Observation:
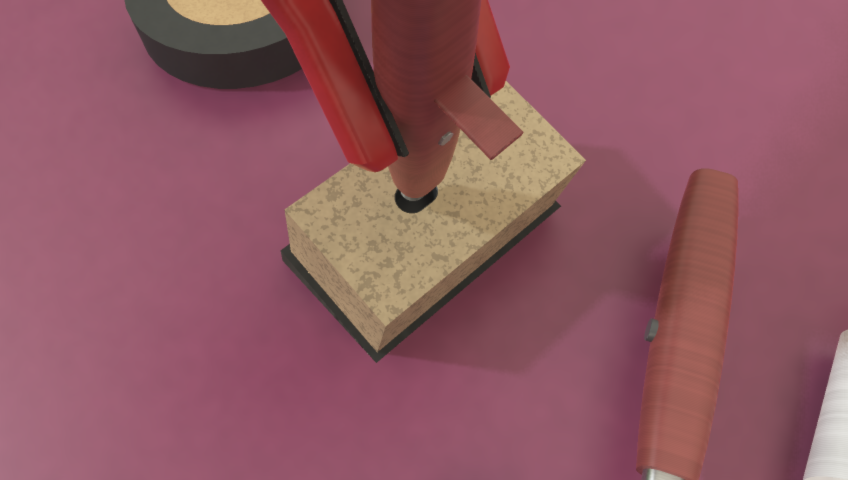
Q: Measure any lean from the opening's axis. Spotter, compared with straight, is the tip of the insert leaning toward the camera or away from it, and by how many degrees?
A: Away from the camera, 7°
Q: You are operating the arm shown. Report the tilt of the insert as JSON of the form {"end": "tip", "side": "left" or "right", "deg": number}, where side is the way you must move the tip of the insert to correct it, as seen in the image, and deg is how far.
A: {"end": "tip", "side": "left", "deg": 5}
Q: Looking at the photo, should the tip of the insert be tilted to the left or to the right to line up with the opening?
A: To the left.
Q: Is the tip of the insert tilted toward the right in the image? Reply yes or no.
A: yes
